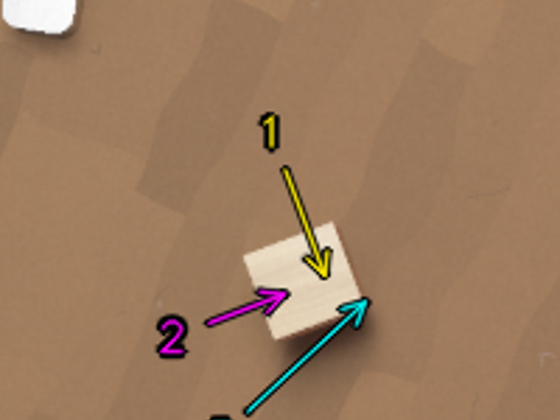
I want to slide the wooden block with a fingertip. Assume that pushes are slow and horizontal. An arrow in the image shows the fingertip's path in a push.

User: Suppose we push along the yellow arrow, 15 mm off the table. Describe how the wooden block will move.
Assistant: It slides, and turns clockwise by about 35° (seen from above).
